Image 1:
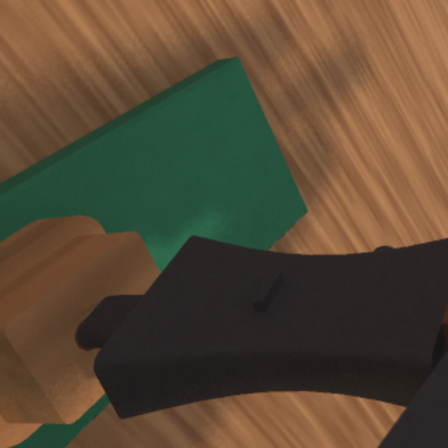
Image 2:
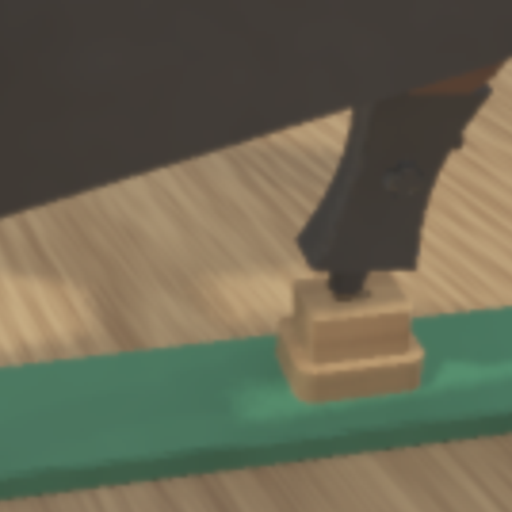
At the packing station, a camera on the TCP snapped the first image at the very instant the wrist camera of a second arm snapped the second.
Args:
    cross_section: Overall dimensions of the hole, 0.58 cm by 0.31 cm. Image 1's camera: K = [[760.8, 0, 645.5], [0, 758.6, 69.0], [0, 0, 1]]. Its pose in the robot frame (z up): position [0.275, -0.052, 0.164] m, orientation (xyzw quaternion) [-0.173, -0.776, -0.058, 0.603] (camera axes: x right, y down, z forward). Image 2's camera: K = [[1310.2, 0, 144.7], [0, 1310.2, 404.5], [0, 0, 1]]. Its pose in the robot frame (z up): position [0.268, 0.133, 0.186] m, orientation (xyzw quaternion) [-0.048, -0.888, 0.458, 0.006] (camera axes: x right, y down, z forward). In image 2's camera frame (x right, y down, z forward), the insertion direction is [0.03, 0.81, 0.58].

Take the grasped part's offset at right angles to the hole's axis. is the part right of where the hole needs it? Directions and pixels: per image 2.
no

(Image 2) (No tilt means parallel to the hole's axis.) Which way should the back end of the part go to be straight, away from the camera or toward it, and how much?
Away from the camera, 7 degrees.

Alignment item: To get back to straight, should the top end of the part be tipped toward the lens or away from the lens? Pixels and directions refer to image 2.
The top end should be tipped 7° away from the lens.

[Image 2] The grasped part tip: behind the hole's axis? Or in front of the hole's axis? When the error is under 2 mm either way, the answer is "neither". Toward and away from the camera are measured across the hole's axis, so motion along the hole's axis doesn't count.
neither

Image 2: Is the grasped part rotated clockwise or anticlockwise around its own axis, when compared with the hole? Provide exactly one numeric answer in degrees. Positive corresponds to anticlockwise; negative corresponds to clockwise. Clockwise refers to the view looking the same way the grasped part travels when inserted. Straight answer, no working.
5

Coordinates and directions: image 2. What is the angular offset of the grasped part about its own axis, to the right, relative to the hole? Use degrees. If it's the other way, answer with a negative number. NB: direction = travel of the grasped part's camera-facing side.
5

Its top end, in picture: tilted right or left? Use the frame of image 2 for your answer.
right
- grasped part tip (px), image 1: (97, 321)
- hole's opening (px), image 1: (104, 322)
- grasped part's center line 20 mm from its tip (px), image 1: (313, 319)
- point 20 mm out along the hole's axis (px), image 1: (281, 315)
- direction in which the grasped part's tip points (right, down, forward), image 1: [-1.00, 0.02, 0.02]
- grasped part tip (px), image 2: (343, 287)
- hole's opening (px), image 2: (351, 294)
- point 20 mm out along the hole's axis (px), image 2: (360, 160)
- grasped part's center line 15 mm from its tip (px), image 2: (377, 199)
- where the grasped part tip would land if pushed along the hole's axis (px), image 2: (343, 292)
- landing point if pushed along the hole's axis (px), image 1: (91, 321)
